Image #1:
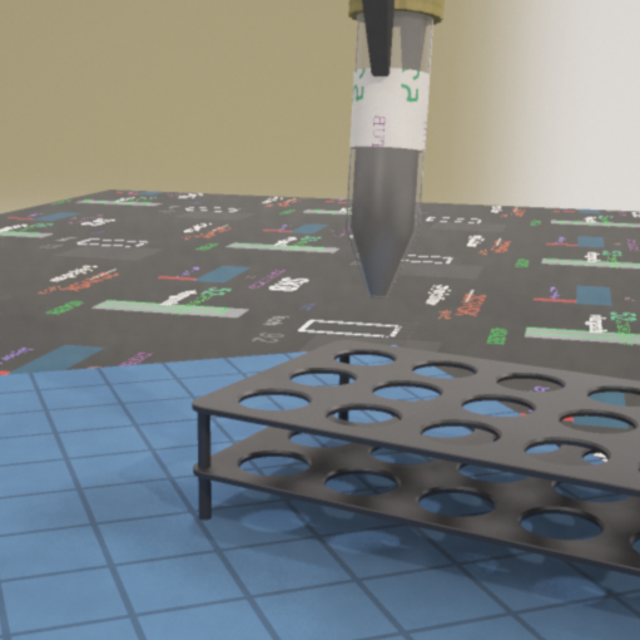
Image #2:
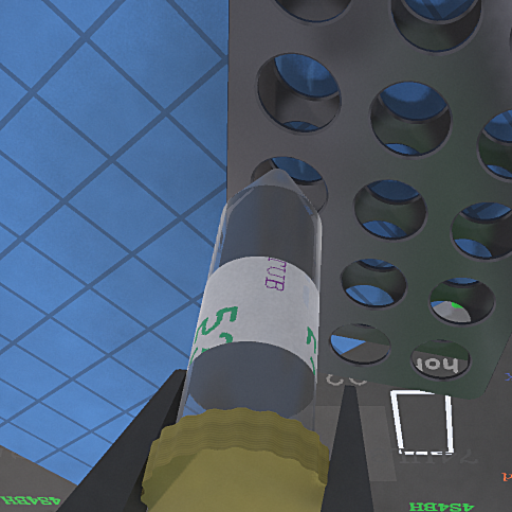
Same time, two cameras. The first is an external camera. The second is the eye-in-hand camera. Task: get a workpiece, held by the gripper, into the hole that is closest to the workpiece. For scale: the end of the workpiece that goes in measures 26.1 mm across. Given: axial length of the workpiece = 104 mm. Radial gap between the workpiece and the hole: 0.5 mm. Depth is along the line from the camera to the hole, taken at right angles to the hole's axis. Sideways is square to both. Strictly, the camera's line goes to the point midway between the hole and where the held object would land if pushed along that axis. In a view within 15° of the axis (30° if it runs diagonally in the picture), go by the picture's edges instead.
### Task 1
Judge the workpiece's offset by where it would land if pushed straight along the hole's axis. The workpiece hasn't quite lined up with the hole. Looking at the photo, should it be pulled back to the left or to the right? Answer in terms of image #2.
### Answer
It should be pulled back to the left.
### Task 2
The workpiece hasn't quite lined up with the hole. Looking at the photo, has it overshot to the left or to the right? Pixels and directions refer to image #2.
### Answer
It has overshot to the right.
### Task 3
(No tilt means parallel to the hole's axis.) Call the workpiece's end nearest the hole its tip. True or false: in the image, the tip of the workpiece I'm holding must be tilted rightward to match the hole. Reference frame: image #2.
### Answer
True
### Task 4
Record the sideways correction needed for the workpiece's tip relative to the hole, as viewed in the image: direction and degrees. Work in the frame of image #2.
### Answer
Right, 7°
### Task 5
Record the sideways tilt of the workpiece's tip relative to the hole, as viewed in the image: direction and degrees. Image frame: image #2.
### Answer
Left, 7°
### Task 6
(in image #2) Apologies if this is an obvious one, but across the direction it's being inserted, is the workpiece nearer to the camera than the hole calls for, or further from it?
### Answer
further
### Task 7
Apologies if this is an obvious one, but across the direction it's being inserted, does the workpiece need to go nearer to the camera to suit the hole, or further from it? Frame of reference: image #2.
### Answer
nearer
